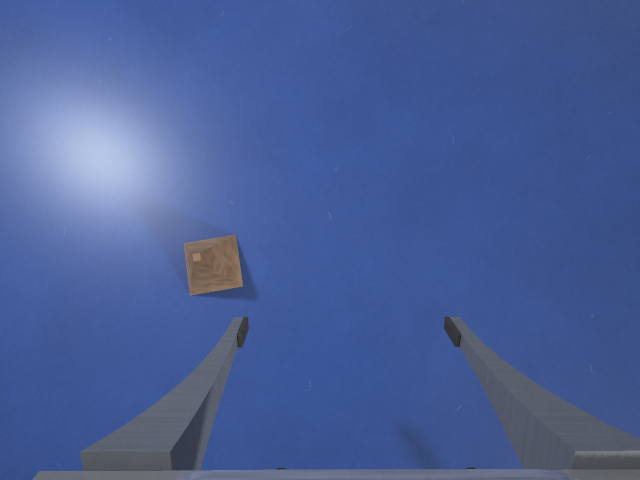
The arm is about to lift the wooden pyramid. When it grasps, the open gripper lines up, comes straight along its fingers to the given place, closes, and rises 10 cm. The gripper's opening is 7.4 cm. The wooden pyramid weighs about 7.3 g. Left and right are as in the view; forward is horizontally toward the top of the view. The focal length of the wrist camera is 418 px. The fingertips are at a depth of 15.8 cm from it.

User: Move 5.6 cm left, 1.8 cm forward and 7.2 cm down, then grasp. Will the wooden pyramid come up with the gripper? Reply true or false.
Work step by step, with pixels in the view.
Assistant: Open fingertips: (170, 286) and (303, 285)
Their height above the table: 1.0 cm
Way in: clear.
The fingers overlap it by 0.2 cm from their tips.
They only catch its edge, so the first finger pushes it aside.
Answer: false

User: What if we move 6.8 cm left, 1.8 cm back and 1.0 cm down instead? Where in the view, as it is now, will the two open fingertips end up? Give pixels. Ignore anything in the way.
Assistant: (80, 368) and (267, 368)

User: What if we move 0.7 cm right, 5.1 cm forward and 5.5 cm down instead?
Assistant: (282, 221) and (422, 221)
